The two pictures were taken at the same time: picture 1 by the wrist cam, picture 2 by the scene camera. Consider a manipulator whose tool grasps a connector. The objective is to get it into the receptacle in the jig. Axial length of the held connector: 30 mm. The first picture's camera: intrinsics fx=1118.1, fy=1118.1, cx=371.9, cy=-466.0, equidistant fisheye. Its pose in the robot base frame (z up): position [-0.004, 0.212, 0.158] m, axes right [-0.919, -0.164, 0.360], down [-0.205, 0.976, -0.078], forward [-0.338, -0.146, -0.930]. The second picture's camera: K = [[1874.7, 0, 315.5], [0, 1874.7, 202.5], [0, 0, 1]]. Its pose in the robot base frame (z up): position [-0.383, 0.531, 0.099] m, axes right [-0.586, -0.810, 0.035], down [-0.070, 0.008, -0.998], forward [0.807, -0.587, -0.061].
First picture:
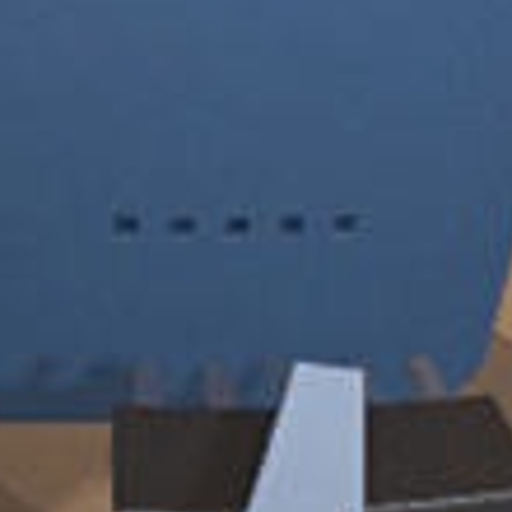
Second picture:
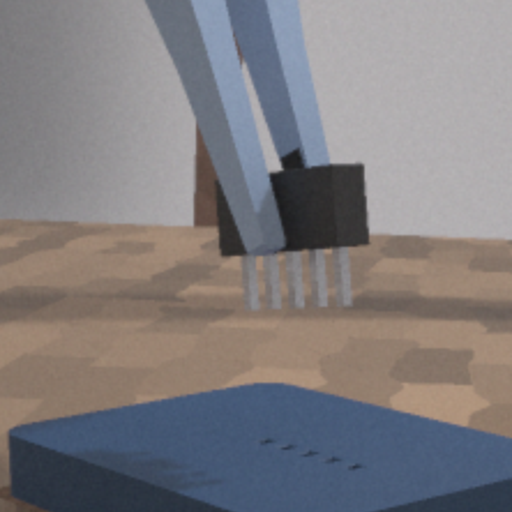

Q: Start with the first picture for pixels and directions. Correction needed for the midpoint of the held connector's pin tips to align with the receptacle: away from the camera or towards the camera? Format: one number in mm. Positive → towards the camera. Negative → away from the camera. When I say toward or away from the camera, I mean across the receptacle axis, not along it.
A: -1
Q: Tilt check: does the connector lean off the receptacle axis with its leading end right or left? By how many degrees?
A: right, 6.0°
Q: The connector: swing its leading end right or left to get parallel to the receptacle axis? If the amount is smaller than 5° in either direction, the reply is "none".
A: left
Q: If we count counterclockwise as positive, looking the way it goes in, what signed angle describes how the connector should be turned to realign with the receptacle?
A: -2.7°
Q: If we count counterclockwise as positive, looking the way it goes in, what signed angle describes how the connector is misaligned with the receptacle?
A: 2.7°
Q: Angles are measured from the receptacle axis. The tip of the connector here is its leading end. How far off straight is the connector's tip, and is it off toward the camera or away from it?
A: 6.1°, away from the camera
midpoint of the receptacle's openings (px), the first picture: [237, 228]
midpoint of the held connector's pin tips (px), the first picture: [285, 369]
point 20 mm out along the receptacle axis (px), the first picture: [277, 310]
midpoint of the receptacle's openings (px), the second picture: [307, 453]
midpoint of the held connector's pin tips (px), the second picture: [296, 308]
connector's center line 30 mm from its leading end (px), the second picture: [286, 172]
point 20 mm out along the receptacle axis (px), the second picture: [305, 364]
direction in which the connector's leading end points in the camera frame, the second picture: [0.07, 1.00, -0.03]
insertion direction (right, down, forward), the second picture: [0.03, 0.99, 0.11]
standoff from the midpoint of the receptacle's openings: 32 mm
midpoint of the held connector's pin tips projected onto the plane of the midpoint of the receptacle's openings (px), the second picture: [300, 451]
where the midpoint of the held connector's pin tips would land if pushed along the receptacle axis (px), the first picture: [219, 228]
